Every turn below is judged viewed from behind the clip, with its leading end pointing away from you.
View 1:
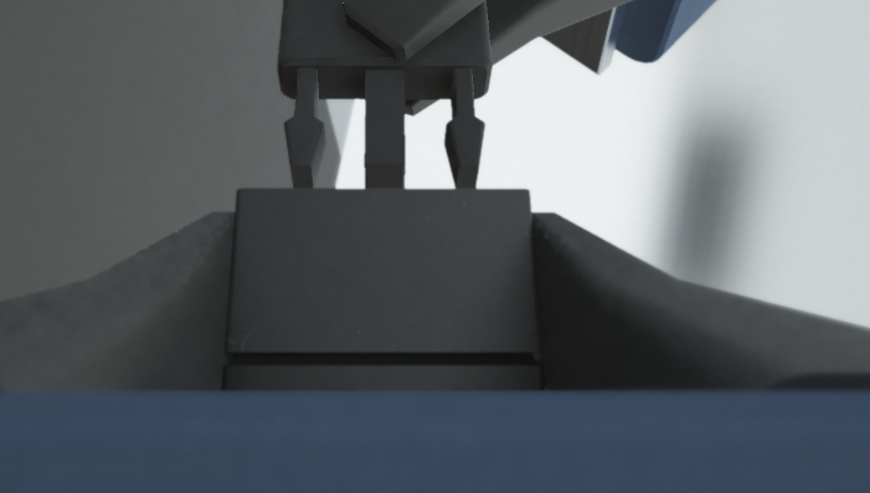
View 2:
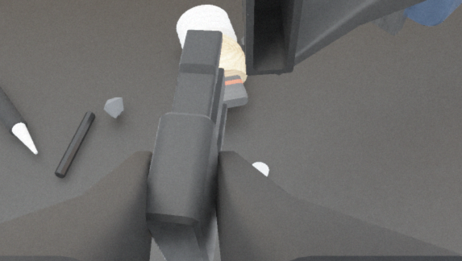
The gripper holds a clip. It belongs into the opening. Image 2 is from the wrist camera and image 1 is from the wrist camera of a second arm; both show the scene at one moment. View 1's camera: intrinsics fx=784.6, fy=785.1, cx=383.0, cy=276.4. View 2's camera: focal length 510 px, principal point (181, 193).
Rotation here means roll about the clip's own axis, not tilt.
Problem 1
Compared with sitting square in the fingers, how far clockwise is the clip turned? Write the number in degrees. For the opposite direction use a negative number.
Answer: -6.4
